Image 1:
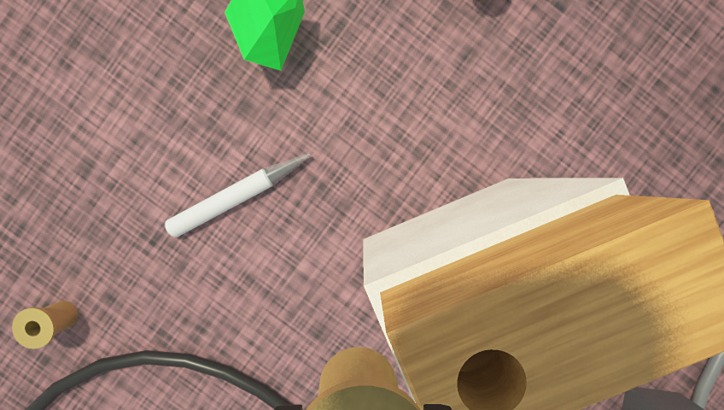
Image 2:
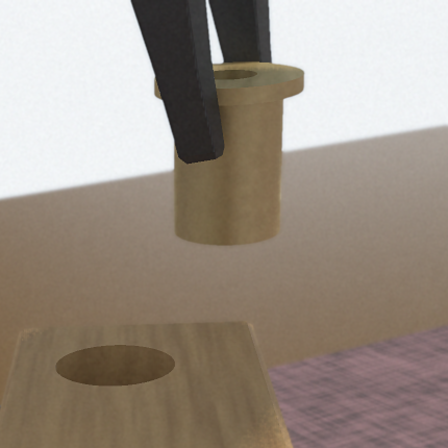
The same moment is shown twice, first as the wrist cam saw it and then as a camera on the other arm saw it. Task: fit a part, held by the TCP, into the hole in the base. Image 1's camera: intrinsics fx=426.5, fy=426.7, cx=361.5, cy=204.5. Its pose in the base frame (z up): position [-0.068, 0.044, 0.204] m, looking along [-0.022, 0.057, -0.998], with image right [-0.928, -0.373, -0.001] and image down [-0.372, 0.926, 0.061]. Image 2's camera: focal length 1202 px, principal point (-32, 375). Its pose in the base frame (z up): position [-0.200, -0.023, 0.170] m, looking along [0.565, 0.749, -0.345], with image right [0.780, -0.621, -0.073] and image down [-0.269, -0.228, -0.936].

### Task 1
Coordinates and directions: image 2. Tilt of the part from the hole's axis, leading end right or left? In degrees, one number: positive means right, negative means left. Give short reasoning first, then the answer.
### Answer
Leading end at (226, 230)
10 mm back along its center line: (227, 153)
If it were straight, that would be at (226, 152)
The difference has a component of 0.7 px right
At about 8.08 px/mm, that's 0.7 / 8.08 = 0.1 mm
Its rear end leans asin(0.1 / 10) = 1° that way, so its leading end points left
Answer: -1

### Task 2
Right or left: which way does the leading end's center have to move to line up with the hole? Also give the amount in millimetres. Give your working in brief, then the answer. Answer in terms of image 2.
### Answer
Leading end at (226, 230), hole at (114, 364)
Gap along the axis ≈ 9.8 mm
Pushed straight in, it lands at (226, 302)
Its miss has a component of 111.9 px right
Scale that way ≈ 8.15 px/mm
Offset = 111.9 / 8.15 = 13.7 mm
Answer: 13.7 mm left

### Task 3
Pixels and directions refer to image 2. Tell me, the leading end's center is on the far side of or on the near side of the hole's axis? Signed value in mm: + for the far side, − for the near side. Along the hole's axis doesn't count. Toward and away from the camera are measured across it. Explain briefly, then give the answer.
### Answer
Image 2: leading end at (226, 230), hole at (114, 364)
Image 1: leading end at (358, 384), hole at (491, 383)
Let g be the gap along the axis, d the offset away from image 2's camera, and s the offset to the right in image 2
s ≈ 13.7 mm
In image 2 it looks 17.0 mm out along the axis: 0.94 g + 0.34 d - 0.02 s = 17.0
In image 1 it looks -20.0 mm across the axis (right is positive): -0.98 d + 0.2 s = -20.0
Solving: g = 10.0 mm, d = 23.2 mm
Answer: 23.2

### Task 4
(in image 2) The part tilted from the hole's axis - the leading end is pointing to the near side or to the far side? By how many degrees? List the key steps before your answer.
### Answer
If it were straight, the part would be seen about 76° from end-on
It's seen about 73° from end-on
Its rear end leans 76 - 73 = 3° to the near side, so its leading end points to the far side
Answer: 3° to the far side
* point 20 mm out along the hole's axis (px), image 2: (109, 195)
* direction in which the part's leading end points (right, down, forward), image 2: [0.07, 0.92, 0.39]
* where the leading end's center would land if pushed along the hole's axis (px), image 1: (358, 360)
